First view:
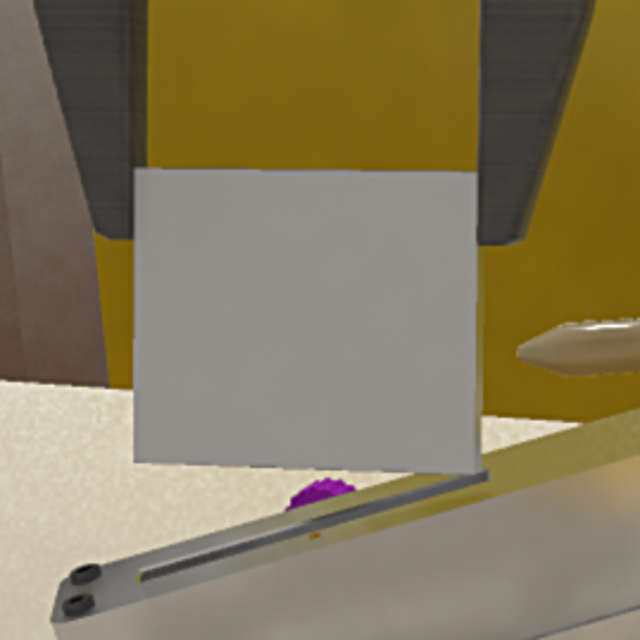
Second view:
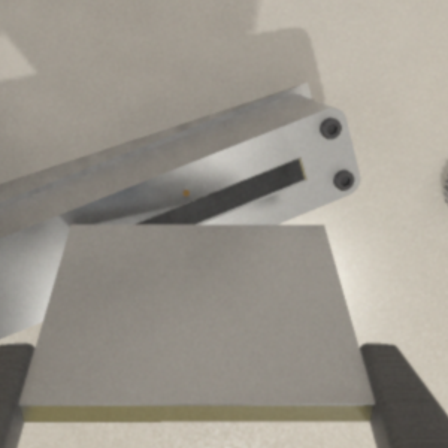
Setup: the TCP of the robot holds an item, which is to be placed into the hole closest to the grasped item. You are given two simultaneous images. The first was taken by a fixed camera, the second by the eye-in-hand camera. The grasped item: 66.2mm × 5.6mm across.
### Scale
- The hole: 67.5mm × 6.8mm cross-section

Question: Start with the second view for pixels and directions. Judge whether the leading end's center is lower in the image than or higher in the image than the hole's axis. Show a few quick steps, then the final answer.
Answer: Leading end at (198, 232), hole at (193, 213)
Gap along the axis ≈ 10.8 mm
Pushed straight in, it lands at (189, 218)
Its miss has a component of 4.7 px toward the bottom of the picture
Scale that way ≈ 3.35 px/mm
Offset = 4.7 / 3.35 = 1.4 mm
Final answer: Lower

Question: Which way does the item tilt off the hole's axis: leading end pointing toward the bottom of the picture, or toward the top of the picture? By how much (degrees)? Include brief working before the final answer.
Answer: Leading end at (198, 232)
50 mm back along its center line: (197, 390)
If it were straight, that would be at (255, 327)
The difference has a component of 64.4 px toward the bottom of the picture
At about 4.52 px/mm, that's 64.4 / 4.52 = 14.2 mm
Its tail end leans asin(14.2 / 50) = 16° that way, so its leading end points toward the top of the picture
Final answer: 16 degrees up

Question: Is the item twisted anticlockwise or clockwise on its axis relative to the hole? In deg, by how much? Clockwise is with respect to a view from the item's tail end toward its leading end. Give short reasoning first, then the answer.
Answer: Across its leading end, its midline runs from (72, 232) to (322, 232)
Matched to the hole, that would run from (82, 260) to (321, 202)
So it's rolled about 17° clockwise
Final answer: 17 degrees clockwise

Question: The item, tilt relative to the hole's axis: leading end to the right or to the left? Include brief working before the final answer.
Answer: Leading end at (198, 232)
50 mm back along its center line: (197, 390)
If it were straight, that would be at (255, 327)
The difference has a component of 53.4 px to the left
At about 5.1 px/mm, that's 53.4 / 5.1 = 10.5 mm
Its tail end leans asin(10.5 / 50) = 12° that way, so its leading end points to the right
Final answer: Right

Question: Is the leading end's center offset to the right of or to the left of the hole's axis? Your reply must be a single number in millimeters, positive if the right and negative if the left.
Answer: -1.2

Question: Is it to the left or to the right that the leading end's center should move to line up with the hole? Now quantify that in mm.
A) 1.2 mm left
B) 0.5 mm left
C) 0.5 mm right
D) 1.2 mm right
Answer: D
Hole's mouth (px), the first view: (314, 524)
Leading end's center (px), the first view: (305, 468)
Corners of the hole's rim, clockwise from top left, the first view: (140, 569), (485, 468), (488, 479), (138, 582)
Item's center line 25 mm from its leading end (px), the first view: (307, 333)
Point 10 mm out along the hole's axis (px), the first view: (299, 476)
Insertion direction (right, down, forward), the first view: [0.25, 0.93, 0.28]
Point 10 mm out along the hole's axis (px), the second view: (201, 226)
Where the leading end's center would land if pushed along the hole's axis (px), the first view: (322, 520)
